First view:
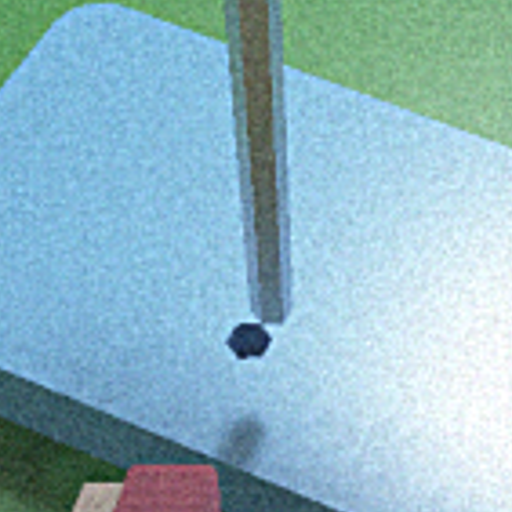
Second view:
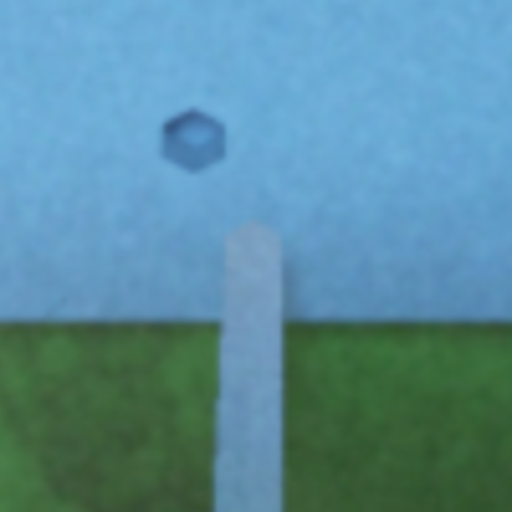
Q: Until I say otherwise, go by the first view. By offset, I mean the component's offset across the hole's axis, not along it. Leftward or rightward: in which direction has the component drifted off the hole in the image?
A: Rightward
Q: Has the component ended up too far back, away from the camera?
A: No
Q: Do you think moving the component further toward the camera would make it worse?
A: Yes
